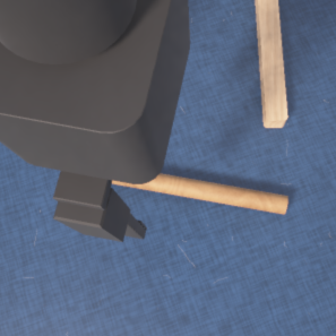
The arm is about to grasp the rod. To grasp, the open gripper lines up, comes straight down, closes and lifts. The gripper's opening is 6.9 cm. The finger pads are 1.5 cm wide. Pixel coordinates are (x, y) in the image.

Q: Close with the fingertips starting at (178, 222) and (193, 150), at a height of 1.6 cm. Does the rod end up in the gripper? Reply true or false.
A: false
